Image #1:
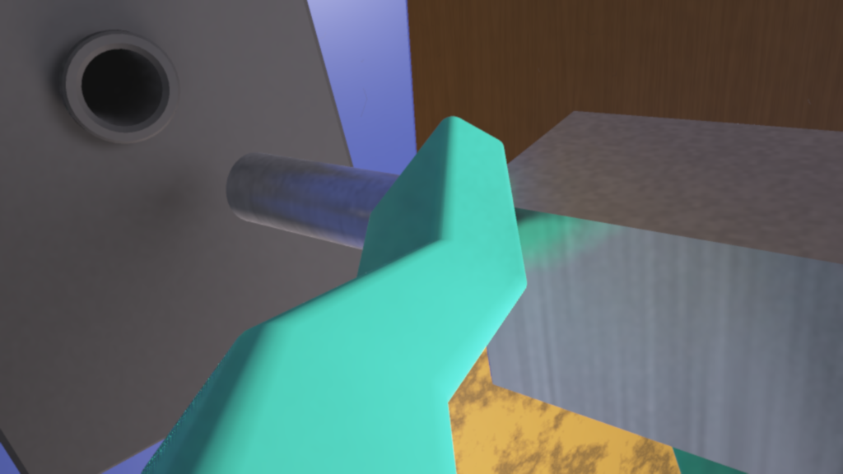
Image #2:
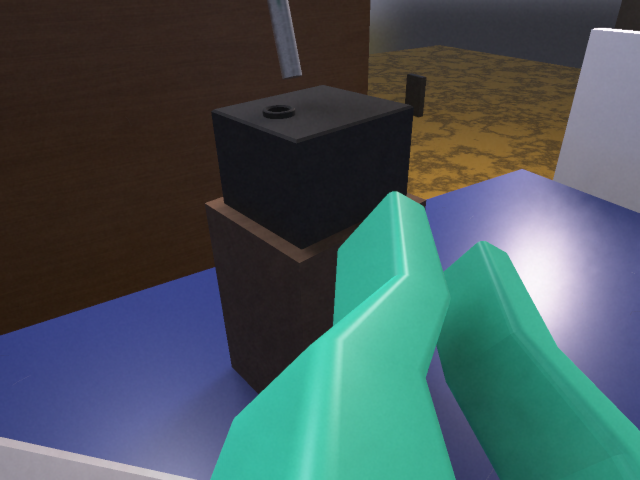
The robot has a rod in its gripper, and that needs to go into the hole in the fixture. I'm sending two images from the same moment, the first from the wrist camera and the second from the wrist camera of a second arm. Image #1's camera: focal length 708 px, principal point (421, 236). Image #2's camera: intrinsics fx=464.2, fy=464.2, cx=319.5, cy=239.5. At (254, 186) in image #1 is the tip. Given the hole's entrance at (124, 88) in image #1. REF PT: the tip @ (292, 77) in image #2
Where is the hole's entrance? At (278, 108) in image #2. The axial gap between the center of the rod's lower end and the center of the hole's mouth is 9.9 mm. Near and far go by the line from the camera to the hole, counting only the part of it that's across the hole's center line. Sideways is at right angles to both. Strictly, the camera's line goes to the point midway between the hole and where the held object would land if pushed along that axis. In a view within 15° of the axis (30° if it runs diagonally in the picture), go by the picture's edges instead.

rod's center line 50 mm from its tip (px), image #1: (586, 254)
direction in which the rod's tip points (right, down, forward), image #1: [-0.79, -0.18, 0.59]
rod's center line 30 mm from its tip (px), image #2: (279, 10)
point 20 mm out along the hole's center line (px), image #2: (275, 62)
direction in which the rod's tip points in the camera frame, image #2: [0.19, 0.95, 0.24]
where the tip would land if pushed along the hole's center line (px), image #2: (293, 98)
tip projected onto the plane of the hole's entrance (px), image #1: (231, 173)
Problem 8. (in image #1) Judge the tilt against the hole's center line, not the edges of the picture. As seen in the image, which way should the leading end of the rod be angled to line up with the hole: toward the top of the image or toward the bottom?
top
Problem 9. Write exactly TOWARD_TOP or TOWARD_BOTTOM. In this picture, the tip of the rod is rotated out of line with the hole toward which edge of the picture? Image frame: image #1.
TOWARD_BOTTOM
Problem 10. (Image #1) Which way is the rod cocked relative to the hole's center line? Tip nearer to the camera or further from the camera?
nearer
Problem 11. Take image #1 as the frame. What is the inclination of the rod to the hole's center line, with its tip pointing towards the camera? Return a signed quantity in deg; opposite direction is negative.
15
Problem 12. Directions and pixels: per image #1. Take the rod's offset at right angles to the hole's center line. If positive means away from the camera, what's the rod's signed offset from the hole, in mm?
+18.8 mm
